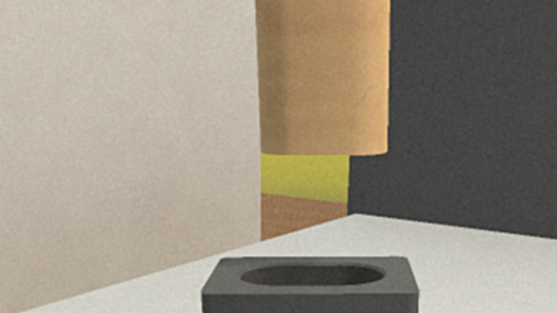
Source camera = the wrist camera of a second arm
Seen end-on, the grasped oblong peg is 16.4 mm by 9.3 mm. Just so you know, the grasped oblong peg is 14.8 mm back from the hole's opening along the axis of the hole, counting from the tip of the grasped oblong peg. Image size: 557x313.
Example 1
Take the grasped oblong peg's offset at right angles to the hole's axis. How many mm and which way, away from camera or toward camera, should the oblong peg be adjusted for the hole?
5.3 mm toward the camera.
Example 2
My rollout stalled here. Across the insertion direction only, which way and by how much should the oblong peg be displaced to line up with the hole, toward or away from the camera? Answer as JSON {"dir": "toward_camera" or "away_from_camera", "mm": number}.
{"dir": "toward_camera", "mm": 5.3}
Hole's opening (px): [311, 273]
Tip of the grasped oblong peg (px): [323, 151]
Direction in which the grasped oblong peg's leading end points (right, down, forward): [0.01, 0.94, 0.35]
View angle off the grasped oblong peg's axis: 84°
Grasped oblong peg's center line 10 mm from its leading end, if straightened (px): [322, 69]
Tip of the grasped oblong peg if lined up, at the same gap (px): [310, 156]
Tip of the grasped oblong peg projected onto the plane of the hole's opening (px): [324, 263]
